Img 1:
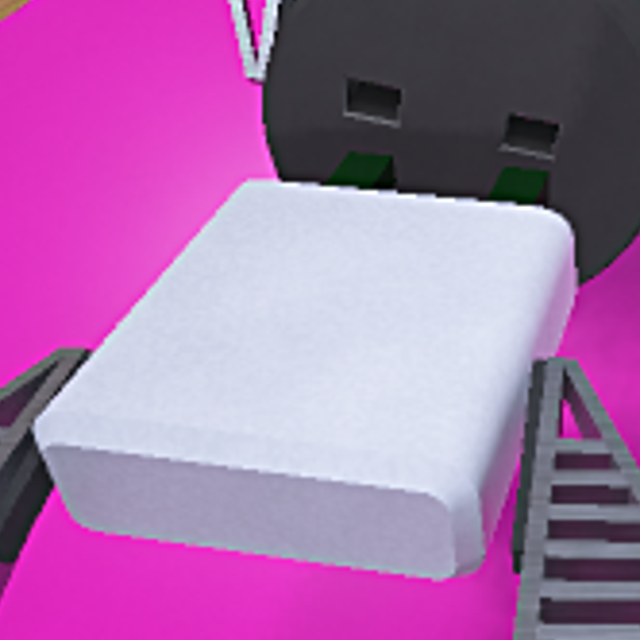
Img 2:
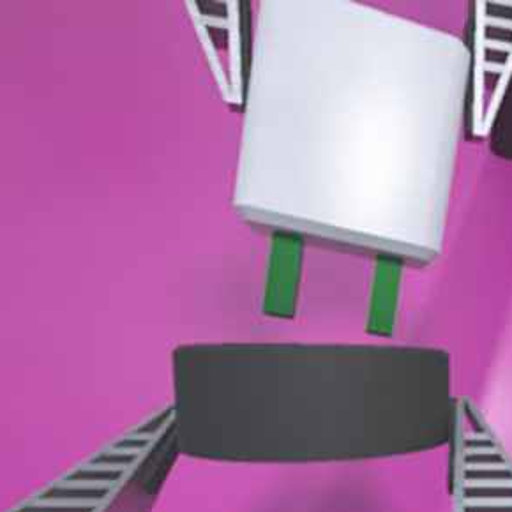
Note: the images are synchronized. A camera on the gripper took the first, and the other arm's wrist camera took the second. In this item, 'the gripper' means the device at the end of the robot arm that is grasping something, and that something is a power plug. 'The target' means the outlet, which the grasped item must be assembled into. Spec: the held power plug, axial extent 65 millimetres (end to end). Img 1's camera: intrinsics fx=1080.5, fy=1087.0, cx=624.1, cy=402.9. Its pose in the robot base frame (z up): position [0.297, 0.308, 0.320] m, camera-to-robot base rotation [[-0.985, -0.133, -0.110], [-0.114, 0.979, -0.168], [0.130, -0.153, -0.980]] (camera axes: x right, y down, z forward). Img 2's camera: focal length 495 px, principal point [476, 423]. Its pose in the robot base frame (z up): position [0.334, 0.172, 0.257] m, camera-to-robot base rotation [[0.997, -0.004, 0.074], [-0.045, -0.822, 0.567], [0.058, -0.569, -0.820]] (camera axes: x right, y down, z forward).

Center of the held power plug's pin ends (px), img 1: [450, 172]
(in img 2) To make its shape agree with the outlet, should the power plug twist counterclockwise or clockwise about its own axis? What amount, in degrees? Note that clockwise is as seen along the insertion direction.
Clockwise, 12.4°
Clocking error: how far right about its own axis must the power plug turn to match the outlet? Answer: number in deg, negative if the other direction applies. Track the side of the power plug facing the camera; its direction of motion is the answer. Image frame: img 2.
-12.4
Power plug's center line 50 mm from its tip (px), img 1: [313, 406]
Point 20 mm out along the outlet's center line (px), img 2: [325, 253]
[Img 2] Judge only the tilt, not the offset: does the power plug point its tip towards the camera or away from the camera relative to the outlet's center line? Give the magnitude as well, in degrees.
Towards, 0.4°
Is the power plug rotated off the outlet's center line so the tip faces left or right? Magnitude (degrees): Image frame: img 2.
Left, 9.5°
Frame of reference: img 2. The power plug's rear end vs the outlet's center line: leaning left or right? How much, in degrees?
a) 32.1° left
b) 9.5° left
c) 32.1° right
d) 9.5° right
d
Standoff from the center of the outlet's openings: 5.2 mm
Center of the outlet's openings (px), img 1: [452, 119]
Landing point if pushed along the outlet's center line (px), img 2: [330, 349]
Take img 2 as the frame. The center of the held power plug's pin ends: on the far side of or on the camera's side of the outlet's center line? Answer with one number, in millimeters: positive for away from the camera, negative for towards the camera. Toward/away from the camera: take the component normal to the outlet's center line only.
5.3
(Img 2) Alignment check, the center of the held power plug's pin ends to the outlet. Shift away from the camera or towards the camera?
Towards
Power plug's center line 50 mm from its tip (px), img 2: [362, 100]
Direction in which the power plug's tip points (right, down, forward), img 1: [0.16, -0.64, 0.75]
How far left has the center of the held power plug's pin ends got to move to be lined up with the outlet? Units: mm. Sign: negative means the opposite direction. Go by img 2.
0.4
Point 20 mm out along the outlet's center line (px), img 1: [433, 190]
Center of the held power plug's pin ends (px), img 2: [329, 326]
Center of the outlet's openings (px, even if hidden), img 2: [328, 348]
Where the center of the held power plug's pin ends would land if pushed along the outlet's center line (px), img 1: [455, 154]
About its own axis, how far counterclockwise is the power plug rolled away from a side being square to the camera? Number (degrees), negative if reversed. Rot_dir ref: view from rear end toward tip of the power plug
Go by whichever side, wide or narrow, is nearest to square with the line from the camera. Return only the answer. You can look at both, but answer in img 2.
-3.8
